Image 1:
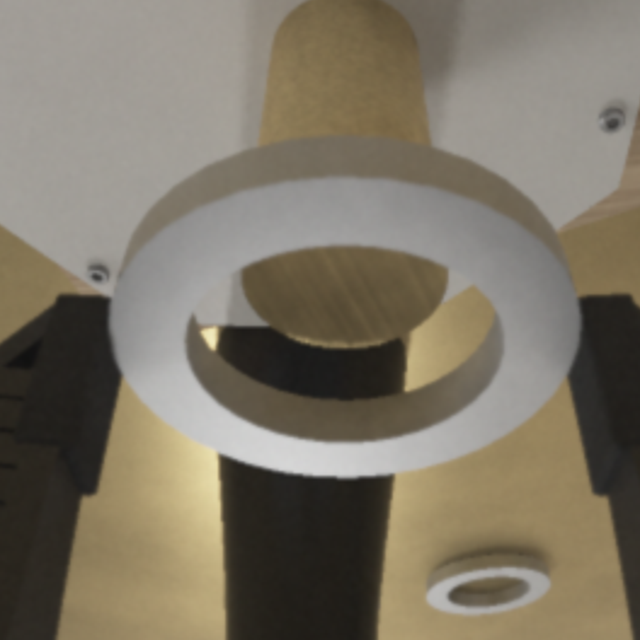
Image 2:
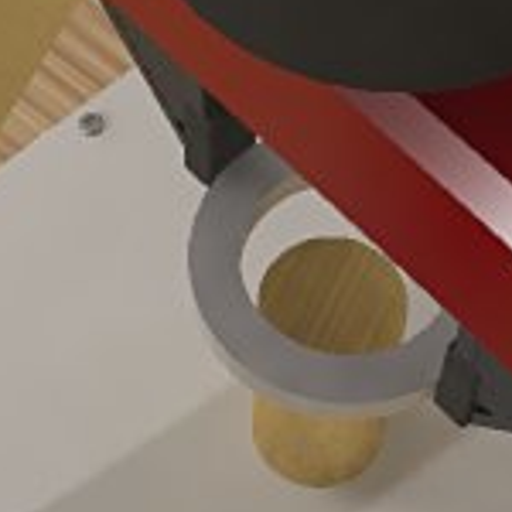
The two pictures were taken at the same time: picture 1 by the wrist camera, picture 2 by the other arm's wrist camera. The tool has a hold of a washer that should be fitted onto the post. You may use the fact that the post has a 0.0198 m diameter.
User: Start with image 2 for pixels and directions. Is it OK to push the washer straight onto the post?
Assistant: Yes. It's lined up and straight, so slide it straight on.
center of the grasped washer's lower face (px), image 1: [344, 313]
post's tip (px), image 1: [344, 282]
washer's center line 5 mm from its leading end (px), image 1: [344, 356]
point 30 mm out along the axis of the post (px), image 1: [344, 573]
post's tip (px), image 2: [333, 303]
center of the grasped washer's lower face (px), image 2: [345, 276]
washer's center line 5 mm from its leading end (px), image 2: [347, 258]
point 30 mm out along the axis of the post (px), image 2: [346, 189]
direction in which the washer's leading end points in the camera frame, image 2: [-0.04, 0.44, 0.90]
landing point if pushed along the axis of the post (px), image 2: [342, 295]
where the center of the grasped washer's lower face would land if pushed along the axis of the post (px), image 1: [344, 270]
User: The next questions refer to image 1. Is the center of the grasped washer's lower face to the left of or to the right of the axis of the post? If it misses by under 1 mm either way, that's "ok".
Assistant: ok
